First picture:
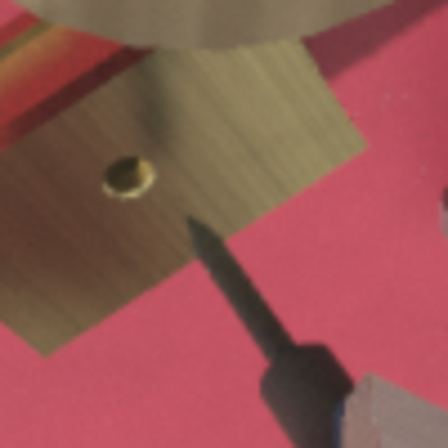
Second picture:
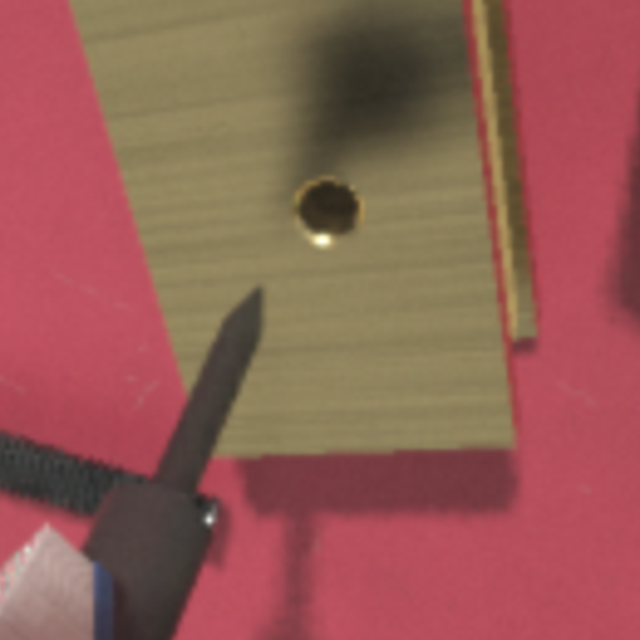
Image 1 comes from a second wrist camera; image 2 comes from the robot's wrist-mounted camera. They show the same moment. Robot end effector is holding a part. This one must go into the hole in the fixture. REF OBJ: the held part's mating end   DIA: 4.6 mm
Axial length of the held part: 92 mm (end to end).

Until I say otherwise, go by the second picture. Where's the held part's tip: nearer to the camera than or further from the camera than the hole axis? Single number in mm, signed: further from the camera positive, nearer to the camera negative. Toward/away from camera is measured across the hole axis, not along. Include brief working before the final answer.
The second picture: leading end at [260, 287], hole at [327, 212]
The first picture: leading end at [187, 215], hole at [128, 177]
Let g be the gap along the axis, d the offset away from the second picture's camera, and s the offset to the right in the second picture
s ≈ -3.5 mm
In the second picture it looks 9.8 mm out along the axis: 0.51 g + 0.86 d + 0.02 s = 9.8
In the first picture it looks 6.2 mm across the axis (right is positive): 0.96 d + 0.26 s = 6.2
Solving: g = 6.9 mm, d = 7.4 mm
So: 7.4

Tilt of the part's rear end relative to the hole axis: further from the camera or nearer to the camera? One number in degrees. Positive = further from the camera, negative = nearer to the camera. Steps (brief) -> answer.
If it were straight, the part would be seen about 34° from end-on
It's seen about 43° from end-on
Its rear end leans 43 - 34 = 9° further from the camera, so its leading end points nearer to the camera
So: 9
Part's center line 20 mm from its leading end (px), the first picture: [245, 300]
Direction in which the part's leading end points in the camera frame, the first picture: [-0.50, -0.55, 0.67]
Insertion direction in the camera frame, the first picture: [-0.37, -0.58, 0.73]
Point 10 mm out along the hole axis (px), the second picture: [308, 260]
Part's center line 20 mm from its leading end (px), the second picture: [205, 412]
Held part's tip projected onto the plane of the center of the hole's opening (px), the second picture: [275, 254]
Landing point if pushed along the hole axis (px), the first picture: [175, 187]
